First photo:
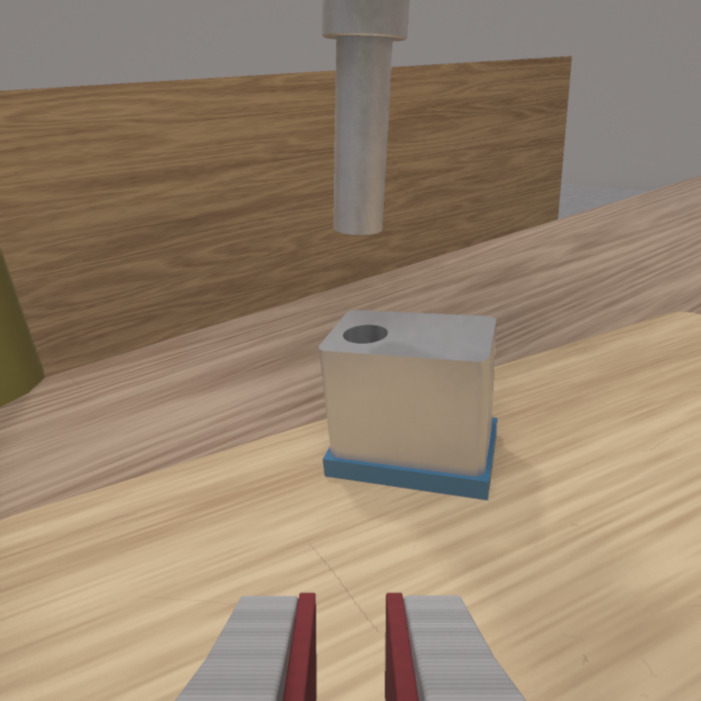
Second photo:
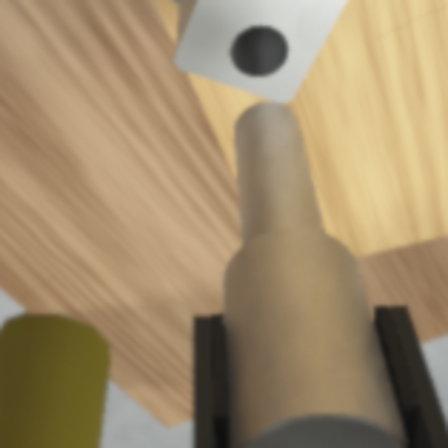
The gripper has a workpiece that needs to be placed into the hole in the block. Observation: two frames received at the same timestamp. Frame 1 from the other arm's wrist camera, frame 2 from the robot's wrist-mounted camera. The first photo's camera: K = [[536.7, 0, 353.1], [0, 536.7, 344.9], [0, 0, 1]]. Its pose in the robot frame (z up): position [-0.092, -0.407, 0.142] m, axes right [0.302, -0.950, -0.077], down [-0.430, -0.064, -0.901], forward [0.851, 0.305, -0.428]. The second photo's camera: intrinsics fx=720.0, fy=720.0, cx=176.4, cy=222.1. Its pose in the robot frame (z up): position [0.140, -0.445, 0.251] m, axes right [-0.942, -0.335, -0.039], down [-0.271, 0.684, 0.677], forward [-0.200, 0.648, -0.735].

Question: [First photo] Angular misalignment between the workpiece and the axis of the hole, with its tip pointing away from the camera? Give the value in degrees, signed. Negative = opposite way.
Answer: 1
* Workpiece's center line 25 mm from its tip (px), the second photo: [275, 184]
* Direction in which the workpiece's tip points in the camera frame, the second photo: [0.02, -0.59, 0.80]
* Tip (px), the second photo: [266, 131]
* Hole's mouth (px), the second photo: [259, 51]
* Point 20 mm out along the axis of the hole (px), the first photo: [361, 284]
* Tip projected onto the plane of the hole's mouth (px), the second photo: [259, 51]
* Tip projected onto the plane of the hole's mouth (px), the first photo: [365, 333]
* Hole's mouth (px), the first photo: [365, 333]
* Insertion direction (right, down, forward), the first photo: [0.08, 0.90, 0.43]
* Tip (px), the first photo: [357, 228]
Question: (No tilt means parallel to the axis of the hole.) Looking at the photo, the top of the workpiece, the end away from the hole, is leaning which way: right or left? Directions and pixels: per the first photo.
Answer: right
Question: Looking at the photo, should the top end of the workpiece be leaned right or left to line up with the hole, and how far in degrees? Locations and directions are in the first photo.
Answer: Left, 6°
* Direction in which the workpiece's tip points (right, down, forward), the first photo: [-0.03, 0.90, 0.44]
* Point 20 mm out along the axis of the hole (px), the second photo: [262, 87]
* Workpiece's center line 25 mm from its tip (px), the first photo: [360, 153]
